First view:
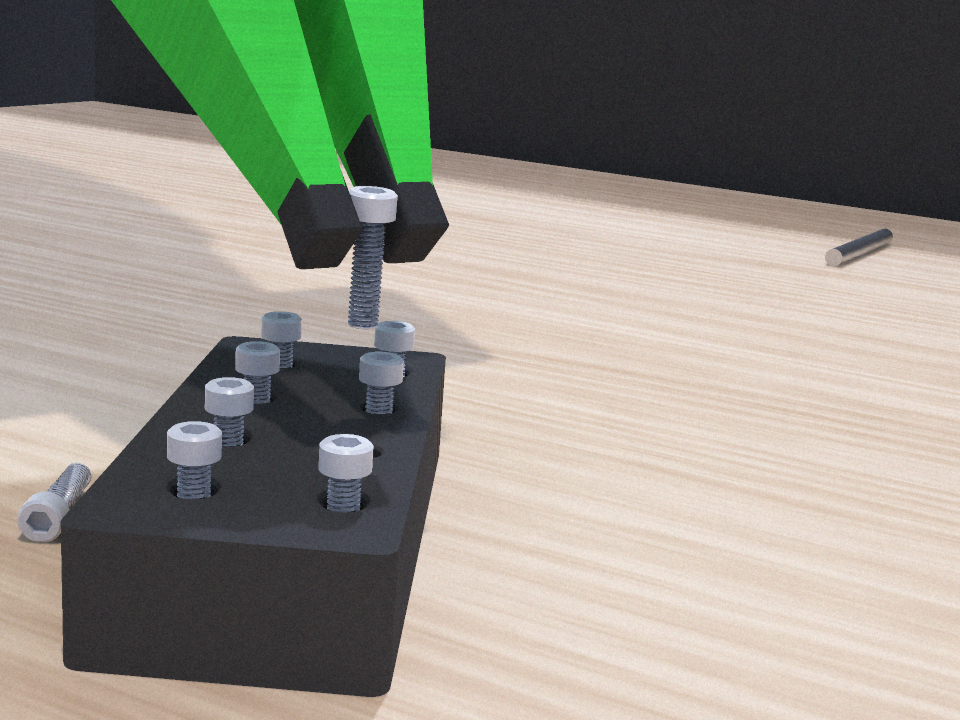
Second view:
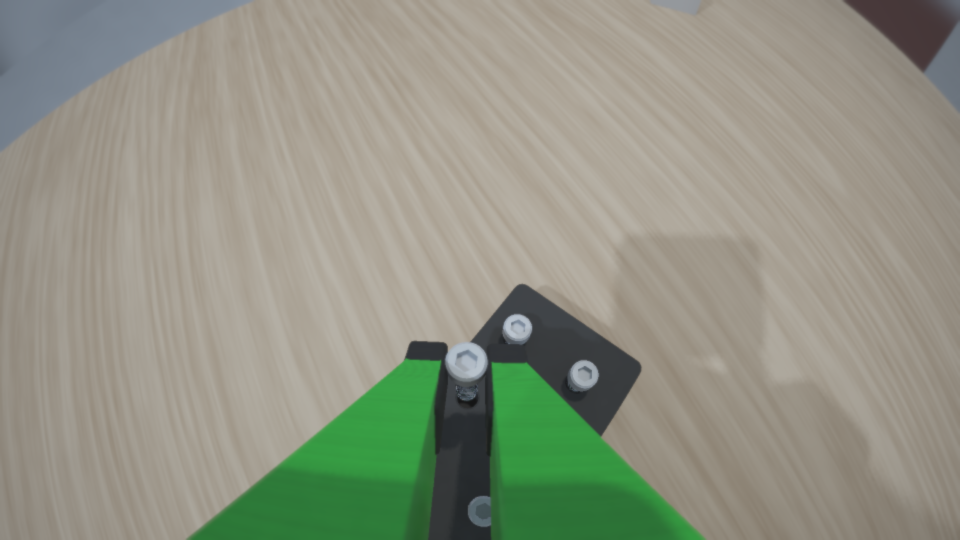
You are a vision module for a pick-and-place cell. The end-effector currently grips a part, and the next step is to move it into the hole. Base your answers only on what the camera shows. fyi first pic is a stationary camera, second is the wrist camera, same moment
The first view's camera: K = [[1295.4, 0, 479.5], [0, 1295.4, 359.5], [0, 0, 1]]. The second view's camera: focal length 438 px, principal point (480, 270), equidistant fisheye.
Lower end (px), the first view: (362, 324)
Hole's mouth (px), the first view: (363, 450)
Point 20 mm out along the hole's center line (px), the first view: (369, 332)
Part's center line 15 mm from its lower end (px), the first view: (369, 233)
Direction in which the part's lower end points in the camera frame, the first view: [-0.10, 0.94, 0.32]
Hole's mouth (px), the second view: (467, 397)
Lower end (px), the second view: (466, 390)
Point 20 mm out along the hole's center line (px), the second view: (467, 380)
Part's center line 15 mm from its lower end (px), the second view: (466, 371)
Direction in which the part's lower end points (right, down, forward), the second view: [-0.03, 0.51, 0.86]
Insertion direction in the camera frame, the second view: [-0.03, 0.47, 0.88]
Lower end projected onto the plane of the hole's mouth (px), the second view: (466, 406)
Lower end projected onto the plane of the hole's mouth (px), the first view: (356, 445)
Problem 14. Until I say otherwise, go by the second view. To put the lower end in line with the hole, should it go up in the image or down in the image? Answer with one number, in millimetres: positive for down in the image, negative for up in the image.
-2
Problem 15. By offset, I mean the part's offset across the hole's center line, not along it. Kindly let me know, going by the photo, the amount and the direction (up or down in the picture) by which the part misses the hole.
Down, 2 mm
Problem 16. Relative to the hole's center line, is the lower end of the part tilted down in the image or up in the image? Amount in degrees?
2.5 degrees down
